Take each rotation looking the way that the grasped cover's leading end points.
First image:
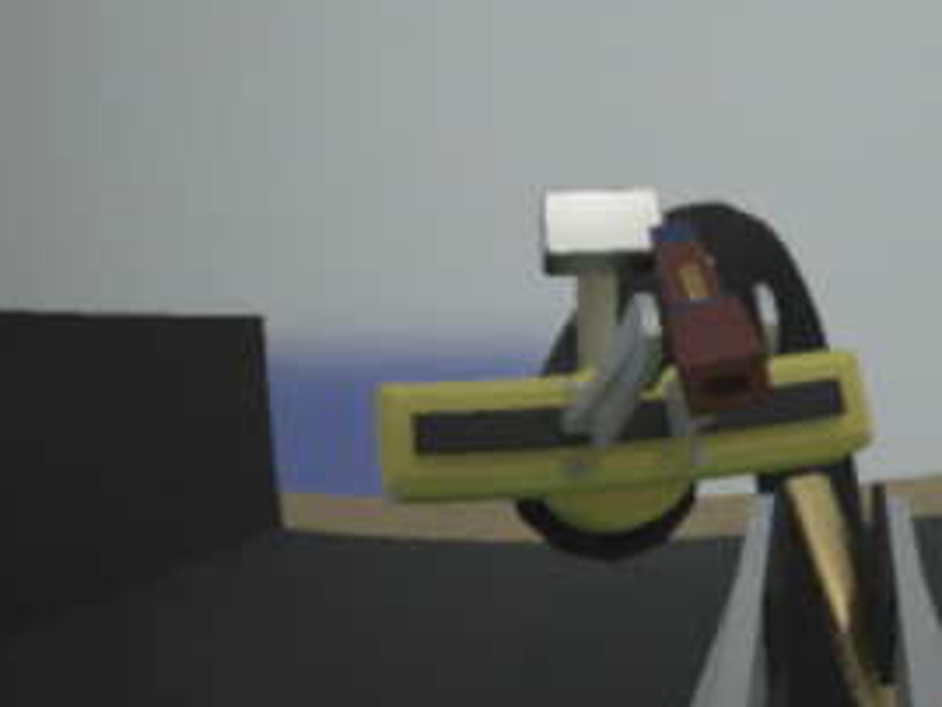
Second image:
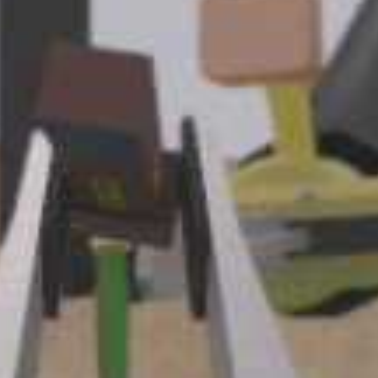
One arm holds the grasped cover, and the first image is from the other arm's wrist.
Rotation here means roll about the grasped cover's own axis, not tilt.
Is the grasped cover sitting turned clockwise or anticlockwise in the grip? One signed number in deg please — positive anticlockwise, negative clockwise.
-11
